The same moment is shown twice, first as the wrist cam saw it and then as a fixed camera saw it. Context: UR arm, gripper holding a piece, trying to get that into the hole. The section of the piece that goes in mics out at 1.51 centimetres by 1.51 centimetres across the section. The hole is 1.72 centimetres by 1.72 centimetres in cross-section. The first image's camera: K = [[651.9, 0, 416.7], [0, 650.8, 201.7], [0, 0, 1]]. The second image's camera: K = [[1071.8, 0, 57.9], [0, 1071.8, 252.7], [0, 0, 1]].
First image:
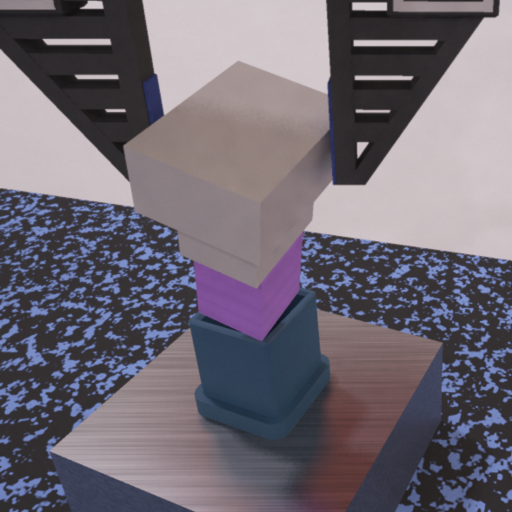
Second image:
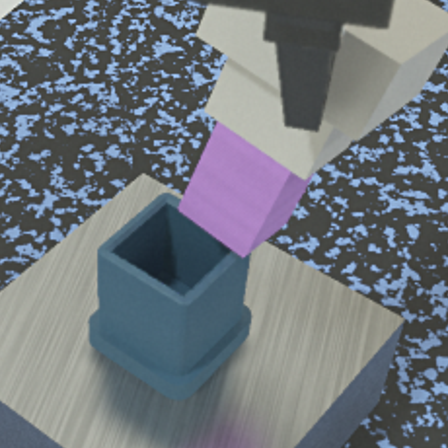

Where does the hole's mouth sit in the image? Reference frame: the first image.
(253, 305)
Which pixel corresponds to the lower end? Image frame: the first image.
(250, 303)
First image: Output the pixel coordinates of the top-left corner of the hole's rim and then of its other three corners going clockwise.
(199, 317), (245, 278), (305, 293), (263, 336)
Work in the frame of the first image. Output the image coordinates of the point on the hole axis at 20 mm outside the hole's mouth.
(243, 231)
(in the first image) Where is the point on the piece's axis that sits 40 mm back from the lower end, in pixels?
(248, 160)
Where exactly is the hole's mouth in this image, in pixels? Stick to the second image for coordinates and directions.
(175, 244)
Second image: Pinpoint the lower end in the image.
(231, 218)
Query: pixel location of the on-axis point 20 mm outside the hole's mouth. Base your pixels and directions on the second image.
(180, 165)
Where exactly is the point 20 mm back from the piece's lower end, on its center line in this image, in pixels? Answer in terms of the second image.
(274, 133)
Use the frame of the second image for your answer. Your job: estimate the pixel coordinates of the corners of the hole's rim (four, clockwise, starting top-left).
(110, 248), (167, 199), (239, 240), (183, 293)
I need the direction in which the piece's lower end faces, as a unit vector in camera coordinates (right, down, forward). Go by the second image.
[-0.26, 0.71, 0.66]
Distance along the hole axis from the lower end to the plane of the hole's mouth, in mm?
7.6 mm
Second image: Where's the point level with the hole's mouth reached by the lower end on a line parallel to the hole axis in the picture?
(227, 247)
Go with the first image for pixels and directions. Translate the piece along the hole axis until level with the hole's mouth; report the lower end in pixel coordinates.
(254, 331)
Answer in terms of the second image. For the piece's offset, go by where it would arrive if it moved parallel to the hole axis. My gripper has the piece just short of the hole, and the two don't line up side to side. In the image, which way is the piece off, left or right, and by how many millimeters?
Right, 9.8 mm
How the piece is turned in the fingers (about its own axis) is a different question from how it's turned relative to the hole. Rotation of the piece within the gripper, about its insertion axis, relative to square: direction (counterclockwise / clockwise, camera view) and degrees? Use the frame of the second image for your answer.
clockwise, 23°
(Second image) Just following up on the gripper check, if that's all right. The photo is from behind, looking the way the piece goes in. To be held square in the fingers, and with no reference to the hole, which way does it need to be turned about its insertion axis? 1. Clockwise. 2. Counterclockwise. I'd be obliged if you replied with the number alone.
2
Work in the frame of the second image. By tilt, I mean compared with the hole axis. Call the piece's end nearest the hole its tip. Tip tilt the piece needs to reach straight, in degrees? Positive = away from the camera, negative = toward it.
+7°
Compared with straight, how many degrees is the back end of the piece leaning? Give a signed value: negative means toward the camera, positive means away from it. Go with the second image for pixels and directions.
+7°
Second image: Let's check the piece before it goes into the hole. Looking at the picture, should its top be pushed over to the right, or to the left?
Left
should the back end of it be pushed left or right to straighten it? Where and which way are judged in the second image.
left
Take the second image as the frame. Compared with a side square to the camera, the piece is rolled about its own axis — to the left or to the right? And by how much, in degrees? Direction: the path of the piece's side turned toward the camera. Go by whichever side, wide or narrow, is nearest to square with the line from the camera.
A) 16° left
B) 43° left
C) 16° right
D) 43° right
A
